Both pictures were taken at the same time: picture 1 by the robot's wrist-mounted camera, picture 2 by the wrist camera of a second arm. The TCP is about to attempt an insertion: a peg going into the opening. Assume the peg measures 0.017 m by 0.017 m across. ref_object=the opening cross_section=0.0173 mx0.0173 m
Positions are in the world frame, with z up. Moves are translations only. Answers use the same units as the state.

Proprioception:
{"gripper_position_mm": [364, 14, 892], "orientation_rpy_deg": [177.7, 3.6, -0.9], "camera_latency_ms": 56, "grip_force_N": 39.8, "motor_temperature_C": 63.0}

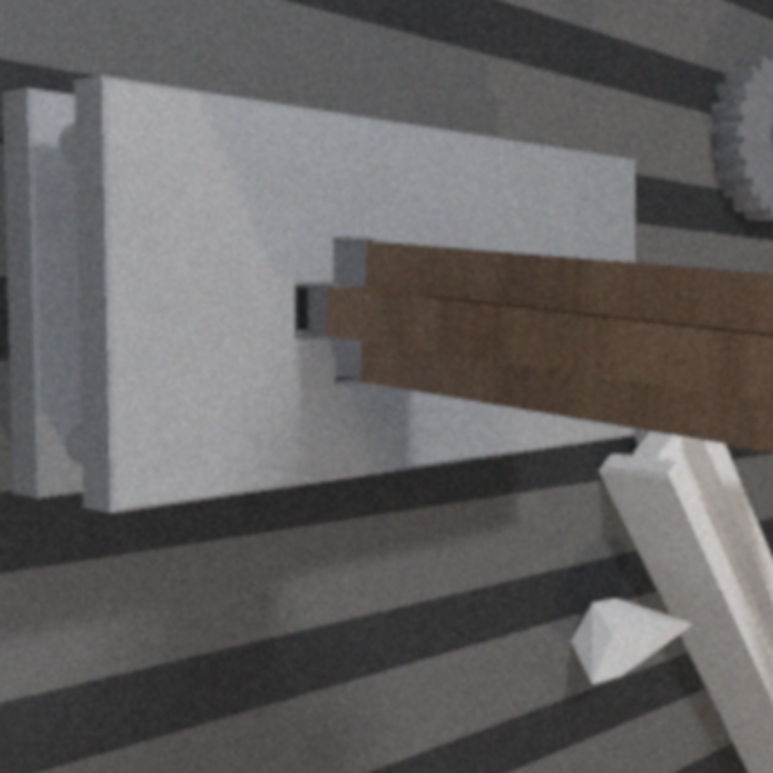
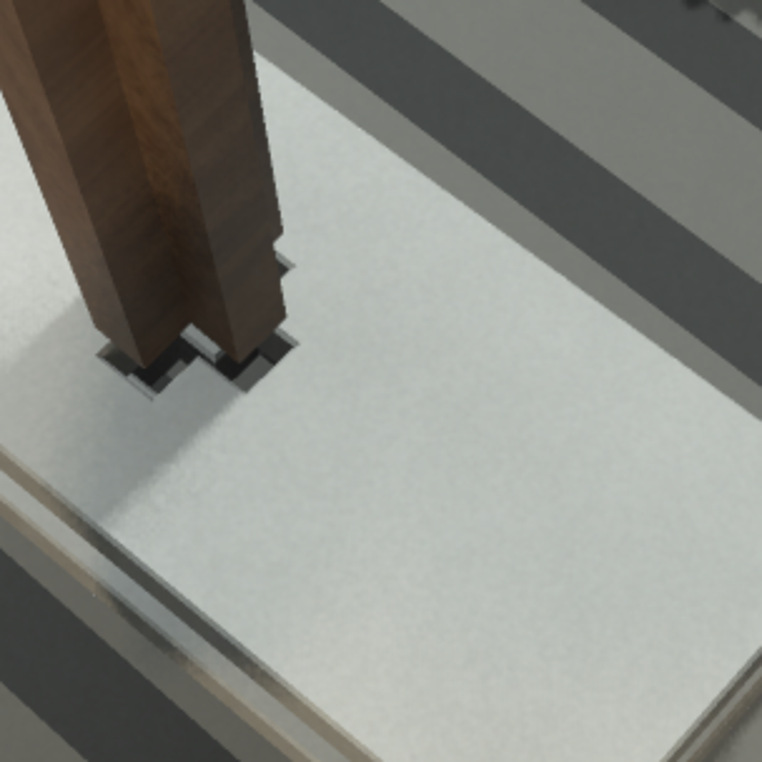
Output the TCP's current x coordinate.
364
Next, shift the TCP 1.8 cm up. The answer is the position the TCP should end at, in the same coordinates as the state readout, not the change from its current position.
[364, 14, 910]
